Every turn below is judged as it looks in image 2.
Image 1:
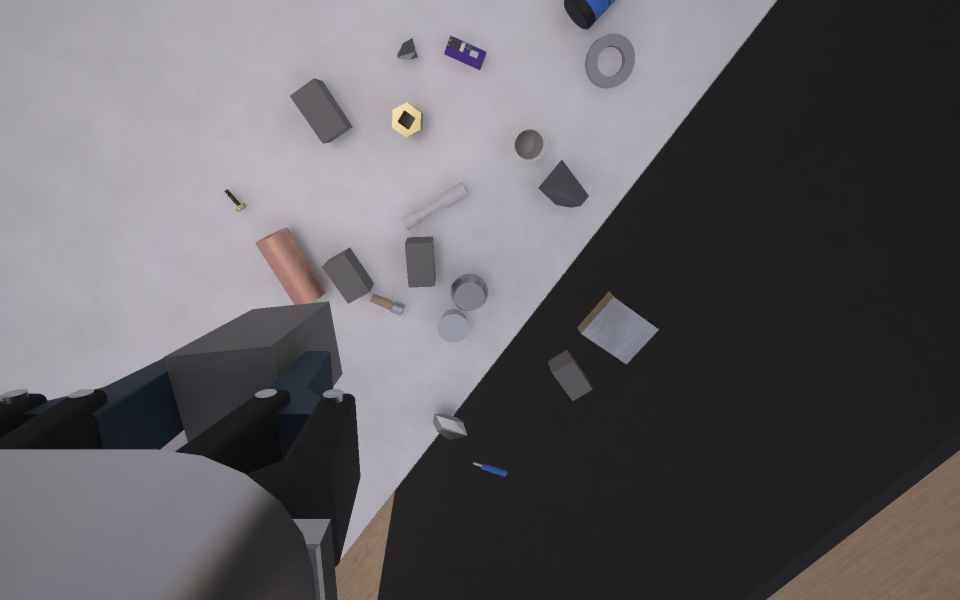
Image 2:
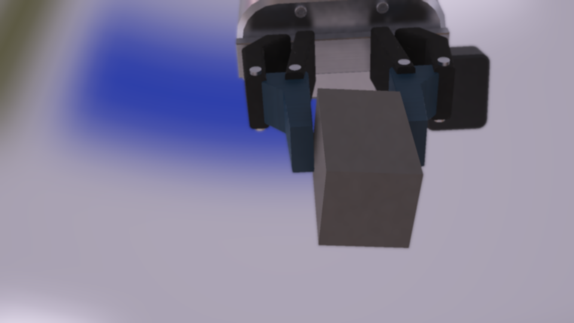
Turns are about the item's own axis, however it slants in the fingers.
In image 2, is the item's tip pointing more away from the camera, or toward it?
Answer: toward

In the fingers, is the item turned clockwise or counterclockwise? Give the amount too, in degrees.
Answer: clockwise, 6°

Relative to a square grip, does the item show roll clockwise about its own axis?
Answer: yes

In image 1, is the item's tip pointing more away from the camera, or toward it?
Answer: away
